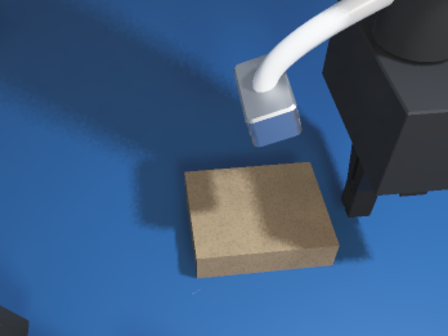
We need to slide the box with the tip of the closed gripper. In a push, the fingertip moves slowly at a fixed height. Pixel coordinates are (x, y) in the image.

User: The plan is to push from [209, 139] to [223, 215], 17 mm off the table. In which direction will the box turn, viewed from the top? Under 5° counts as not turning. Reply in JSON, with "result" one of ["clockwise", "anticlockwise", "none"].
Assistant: {"result": "anticlockwise"}
